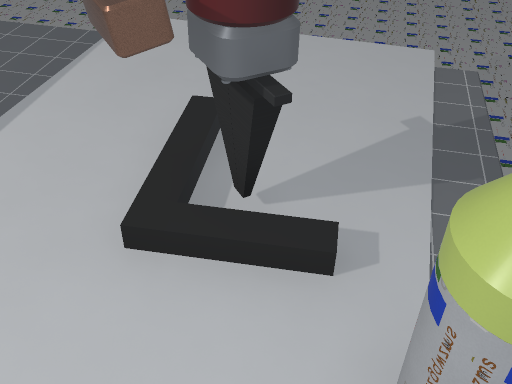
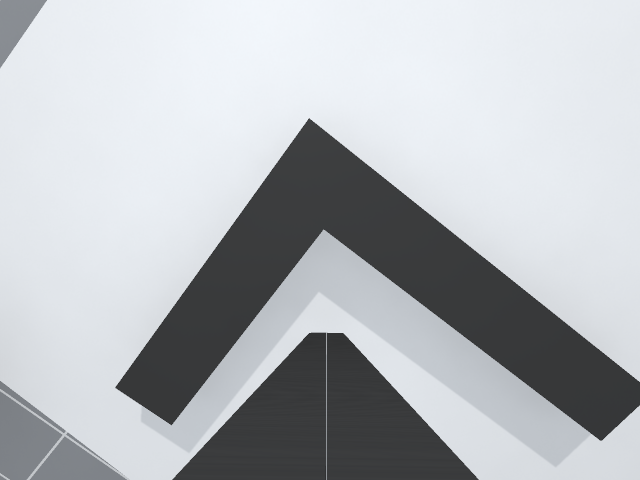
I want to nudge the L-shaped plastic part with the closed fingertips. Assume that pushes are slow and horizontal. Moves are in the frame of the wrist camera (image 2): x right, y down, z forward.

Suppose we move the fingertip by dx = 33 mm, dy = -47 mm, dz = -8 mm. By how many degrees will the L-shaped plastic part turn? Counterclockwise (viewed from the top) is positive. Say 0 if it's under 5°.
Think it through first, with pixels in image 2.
The push goes from (326, 337) to (415, 218).
In image 2, it goes mostly up.
The center of mass is at (365, 291).
The push's line passes through the center of mass.
Pushing up, through the center of mass, slides it with almost no turn.
Answer: 0

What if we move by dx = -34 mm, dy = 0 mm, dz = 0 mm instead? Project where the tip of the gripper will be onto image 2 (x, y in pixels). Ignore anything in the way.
(239, 337)
